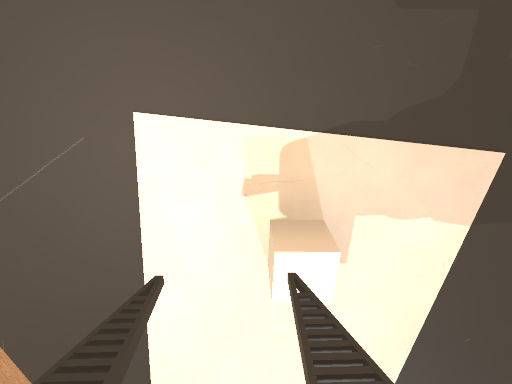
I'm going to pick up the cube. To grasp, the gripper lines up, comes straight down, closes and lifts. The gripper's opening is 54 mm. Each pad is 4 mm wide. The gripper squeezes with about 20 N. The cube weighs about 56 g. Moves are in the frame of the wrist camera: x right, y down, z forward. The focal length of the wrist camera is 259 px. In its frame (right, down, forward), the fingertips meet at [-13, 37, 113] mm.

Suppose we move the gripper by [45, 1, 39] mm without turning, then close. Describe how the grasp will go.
The fingers miss it, and close on air.

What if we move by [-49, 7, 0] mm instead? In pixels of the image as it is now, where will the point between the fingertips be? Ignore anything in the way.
[113, 293]

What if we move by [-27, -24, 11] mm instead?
[173, 220]

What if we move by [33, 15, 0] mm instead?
[302, 311]

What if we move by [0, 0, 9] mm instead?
[227, 271]
